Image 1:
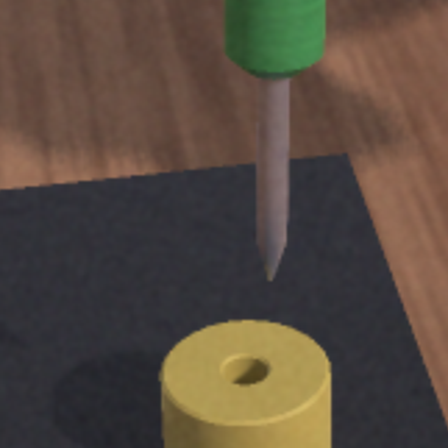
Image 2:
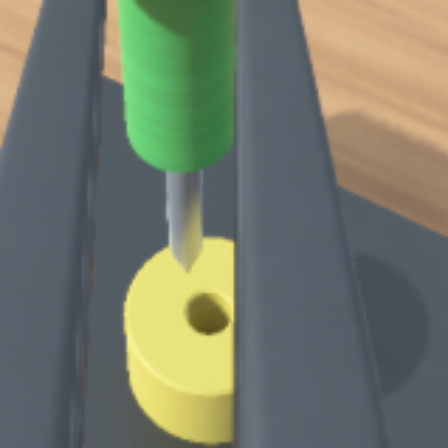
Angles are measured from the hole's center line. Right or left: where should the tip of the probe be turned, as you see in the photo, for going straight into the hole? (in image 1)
right
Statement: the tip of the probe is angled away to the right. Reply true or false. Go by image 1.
false
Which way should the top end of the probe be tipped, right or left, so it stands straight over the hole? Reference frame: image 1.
It should be tipped left.
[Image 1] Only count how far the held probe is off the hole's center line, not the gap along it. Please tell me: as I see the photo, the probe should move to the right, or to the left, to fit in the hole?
To the left
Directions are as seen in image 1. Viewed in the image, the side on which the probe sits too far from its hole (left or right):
Right
